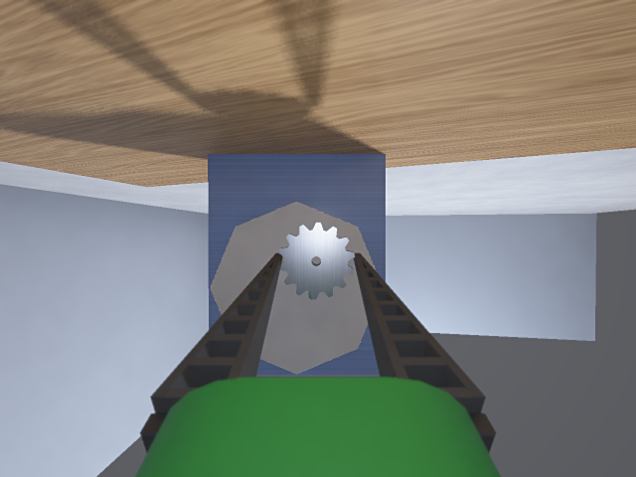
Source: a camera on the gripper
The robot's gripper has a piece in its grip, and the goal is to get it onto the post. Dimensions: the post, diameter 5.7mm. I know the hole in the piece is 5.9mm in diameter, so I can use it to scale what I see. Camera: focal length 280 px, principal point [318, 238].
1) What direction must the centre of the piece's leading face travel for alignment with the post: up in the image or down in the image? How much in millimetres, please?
Down, 24 mm
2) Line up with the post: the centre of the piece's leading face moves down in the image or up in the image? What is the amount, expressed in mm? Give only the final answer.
Down, 24 mm
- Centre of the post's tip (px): [312, 295]
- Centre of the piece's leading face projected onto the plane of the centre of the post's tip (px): [316, 258]
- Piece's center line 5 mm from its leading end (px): [316, 260]
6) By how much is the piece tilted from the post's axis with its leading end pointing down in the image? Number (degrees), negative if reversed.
-1
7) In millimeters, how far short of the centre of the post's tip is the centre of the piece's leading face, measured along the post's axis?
Hard to tell from nearly end-on: probably 0 to 10 mm. A side view would settle it.
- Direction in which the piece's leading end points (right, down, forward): [0.02, -0.04, 1.00]
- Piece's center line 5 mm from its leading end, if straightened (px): [316, 260]
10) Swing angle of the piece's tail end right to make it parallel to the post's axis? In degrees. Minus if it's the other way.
1
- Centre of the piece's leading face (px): [316, 259]
